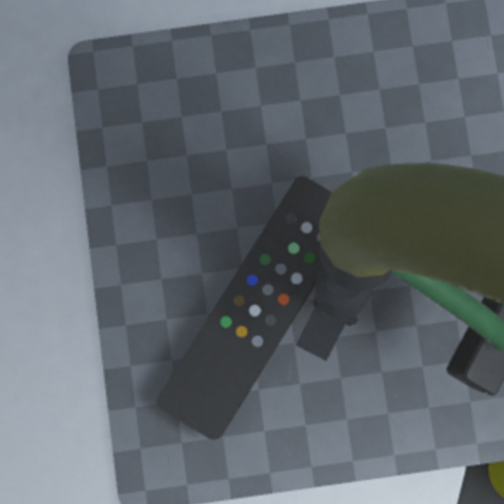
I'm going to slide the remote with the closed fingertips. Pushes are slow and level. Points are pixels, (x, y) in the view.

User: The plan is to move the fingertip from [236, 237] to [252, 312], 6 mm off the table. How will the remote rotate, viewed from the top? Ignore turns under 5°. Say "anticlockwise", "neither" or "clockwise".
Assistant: neither
